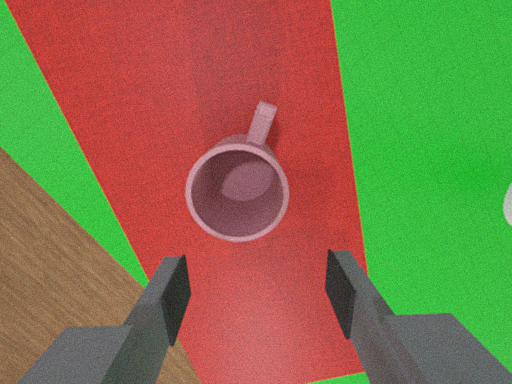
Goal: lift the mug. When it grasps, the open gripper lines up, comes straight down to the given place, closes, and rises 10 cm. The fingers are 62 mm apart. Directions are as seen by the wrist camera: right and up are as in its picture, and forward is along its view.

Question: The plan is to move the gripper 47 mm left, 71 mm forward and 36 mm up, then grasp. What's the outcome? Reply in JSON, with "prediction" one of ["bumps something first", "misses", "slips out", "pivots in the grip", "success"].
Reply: {"prediction": "success"}
